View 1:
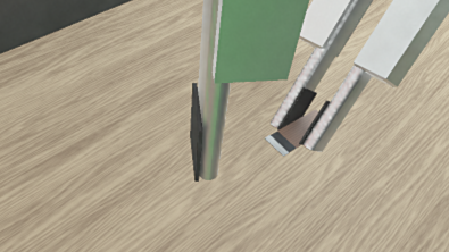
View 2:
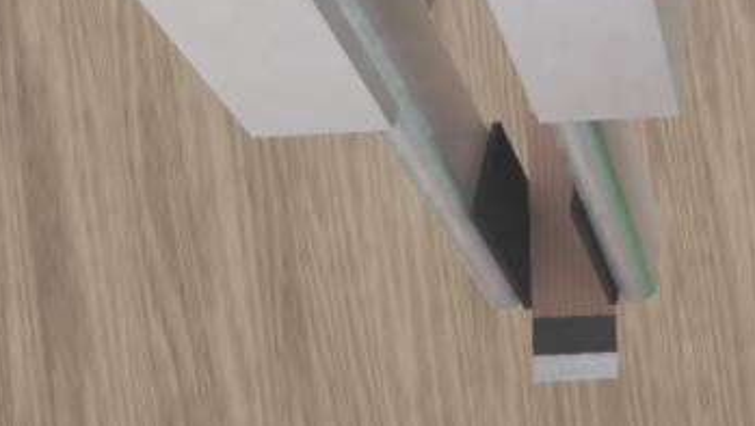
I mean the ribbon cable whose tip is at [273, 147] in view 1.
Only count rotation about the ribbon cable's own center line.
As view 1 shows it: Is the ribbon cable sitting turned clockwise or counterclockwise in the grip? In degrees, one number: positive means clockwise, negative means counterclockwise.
11

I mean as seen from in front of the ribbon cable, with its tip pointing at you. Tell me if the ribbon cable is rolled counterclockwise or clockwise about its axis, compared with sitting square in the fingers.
clockwise

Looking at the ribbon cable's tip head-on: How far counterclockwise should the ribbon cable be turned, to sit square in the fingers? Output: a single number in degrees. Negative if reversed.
11
